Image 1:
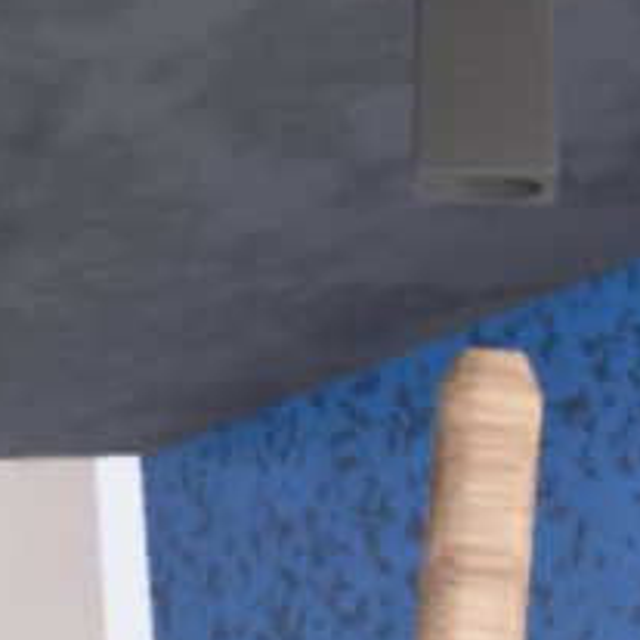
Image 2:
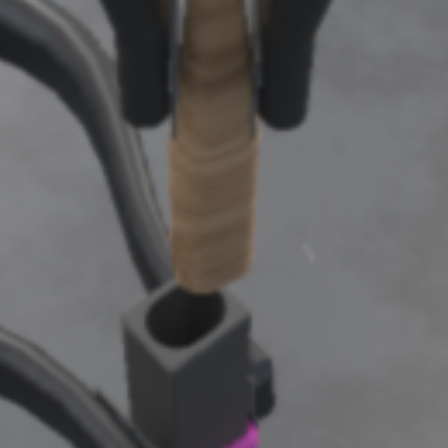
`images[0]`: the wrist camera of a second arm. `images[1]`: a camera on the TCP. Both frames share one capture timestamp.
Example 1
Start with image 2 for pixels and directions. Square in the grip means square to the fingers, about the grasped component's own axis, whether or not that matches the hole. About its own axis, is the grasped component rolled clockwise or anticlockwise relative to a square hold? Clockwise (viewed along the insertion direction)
anticlockwise
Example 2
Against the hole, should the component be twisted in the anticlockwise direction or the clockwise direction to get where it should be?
anticlockwise
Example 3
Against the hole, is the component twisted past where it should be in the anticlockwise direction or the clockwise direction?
clockwise
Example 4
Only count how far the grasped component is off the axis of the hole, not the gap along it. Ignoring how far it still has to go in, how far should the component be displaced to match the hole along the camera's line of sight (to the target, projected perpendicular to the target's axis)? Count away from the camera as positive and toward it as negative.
+3.4 mm
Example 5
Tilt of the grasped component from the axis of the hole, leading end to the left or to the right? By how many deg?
0 degrees
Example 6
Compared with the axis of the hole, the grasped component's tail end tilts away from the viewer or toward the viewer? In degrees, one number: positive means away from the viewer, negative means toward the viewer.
-9
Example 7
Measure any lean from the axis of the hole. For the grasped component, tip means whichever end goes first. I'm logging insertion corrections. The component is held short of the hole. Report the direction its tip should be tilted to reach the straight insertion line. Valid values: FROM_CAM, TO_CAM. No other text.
TO_CAM
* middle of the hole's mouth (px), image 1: [485, 189]
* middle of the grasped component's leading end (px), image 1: [493, 351]
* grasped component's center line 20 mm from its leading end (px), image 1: [475, 560]
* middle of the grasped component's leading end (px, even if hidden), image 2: [212, 273]
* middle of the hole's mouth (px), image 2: [185, 314]
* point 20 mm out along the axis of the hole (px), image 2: [183, 235]
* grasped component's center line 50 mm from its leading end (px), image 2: [214, 85]
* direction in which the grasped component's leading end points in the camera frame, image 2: [-0.01, 0.53, 0.85]
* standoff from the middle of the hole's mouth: 15.8 mm
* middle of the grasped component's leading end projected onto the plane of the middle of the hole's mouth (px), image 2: [213, 334]
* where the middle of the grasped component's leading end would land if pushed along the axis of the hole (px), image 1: [493, 201]
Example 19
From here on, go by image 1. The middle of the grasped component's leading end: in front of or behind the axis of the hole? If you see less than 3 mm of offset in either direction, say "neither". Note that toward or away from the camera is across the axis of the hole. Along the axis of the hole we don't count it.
behind
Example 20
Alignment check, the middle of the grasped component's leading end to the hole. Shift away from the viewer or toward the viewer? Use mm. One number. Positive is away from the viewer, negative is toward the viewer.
-5.0
